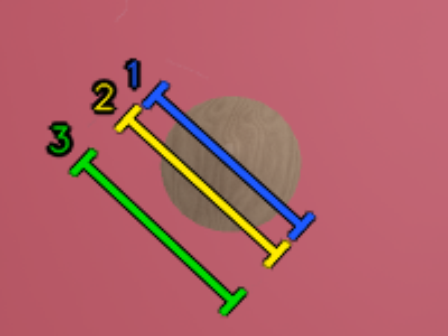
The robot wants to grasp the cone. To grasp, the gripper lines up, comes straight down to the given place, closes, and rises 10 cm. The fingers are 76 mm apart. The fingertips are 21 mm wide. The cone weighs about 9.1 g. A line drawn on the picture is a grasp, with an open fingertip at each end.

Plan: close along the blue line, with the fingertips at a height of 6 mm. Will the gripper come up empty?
Yes.
